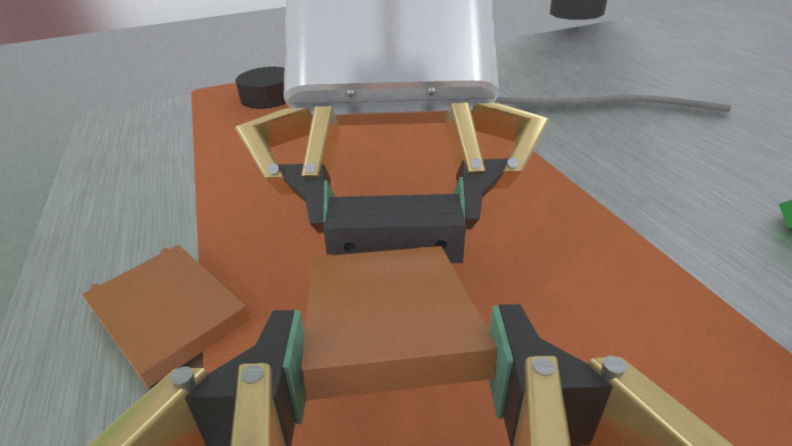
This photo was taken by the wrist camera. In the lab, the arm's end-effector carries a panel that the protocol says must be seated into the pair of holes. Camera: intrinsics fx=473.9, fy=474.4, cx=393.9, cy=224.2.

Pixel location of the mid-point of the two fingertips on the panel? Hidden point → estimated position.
[397, 337]
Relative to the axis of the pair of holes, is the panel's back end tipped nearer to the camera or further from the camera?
nearer
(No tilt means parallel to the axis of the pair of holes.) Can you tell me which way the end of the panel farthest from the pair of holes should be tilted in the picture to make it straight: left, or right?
Left
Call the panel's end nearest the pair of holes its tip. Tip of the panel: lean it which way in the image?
Right
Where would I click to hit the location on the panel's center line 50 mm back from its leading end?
[391, 326]
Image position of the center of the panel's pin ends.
[376, 255]
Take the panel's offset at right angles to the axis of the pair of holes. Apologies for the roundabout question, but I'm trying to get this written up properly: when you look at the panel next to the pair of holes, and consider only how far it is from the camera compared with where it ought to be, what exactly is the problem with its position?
It's too far from the camera
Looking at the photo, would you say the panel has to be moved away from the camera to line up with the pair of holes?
No
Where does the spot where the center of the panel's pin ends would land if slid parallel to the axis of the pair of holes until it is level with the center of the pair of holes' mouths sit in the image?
[376, 249]
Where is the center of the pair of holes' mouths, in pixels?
[395, 246]
